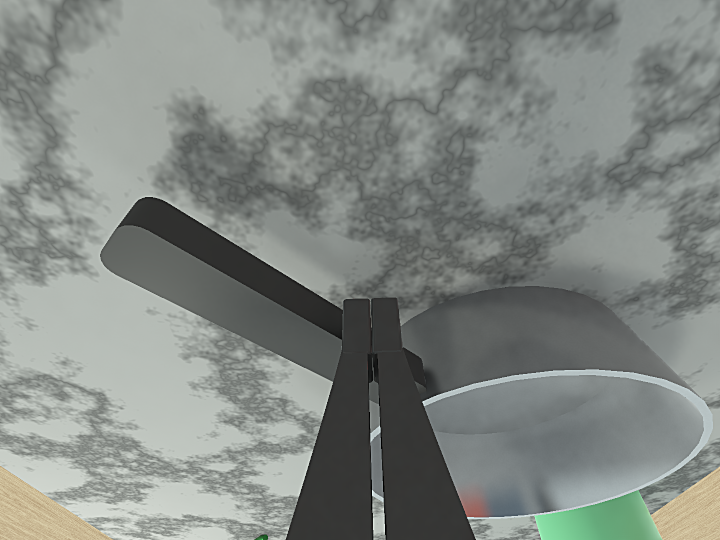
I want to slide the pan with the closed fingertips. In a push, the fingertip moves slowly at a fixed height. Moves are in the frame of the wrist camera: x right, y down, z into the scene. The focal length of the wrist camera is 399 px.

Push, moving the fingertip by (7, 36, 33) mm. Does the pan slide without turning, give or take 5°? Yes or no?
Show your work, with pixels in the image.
The push goes from (370, 313) to (384, 390).
In the image, it goes mostly down.
The center of mass is at (493, 397). Projected to the push's height, it's at (507, 443).
The push's line passes left of the center of mass.
Pushing down, left of the center of mass, turns it counterclockwise.
Answer: No

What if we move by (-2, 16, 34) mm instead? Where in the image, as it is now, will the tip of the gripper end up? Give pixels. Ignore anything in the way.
(365, 342)

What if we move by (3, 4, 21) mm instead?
(376, 317)

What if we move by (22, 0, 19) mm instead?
(425, 308)

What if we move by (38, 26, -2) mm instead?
(484, 390)
